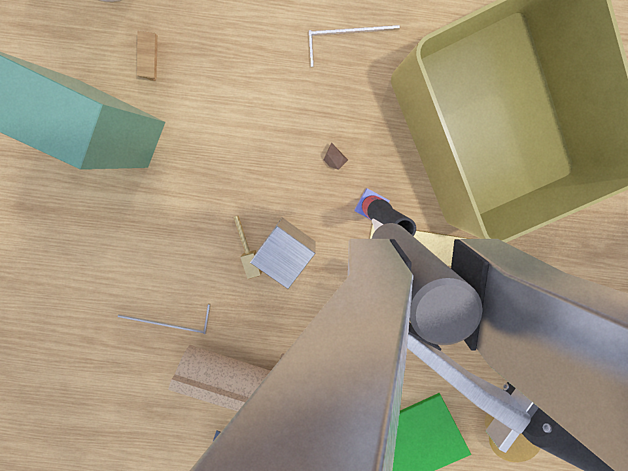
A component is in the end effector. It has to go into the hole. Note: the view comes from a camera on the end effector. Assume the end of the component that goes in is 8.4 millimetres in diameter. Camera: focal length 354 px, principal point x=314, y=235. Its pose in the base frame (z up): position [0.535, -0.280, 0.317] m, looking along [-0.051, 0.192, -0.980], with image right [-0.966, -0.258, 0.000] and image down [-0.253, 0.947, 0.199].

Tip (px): x=373, y=220
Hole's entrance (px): x=404, y=229
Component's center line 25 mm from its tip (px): x=380, y=229
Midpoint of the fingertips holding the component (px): x=420, y=277
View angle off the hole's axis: 18°
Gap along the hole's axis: 15.9 mm
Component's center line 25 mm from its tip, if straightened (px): x=382, y=229
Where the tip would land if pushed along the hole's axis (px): x=368, y=215

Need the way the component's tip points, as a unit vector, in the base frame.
[-0.04, -0.01, -1.00]

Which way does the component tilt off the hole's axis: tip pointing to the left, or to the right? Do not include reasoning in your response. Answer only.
Right

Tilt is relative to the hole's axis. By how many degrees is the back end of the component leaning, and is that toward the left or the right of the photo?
2°, toward the left.

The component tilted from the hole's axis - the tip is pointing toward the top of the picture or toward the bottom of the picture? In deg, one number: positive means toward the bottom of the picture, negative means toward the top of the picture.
0

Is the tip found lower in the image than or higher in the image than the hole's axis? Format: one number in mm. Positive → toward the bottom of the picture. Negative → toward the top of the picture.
-7.6

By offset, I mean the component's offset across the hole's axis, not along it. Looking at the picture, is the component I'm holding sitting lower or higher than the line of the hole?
higher

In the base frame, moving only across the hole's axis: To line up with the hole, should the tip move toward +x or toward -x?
-x

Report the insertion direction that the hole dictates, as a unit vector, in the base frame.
[0.00, 0.00, -1.00]

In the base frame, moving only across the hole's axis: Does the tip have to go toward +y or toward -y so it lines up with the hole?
+y
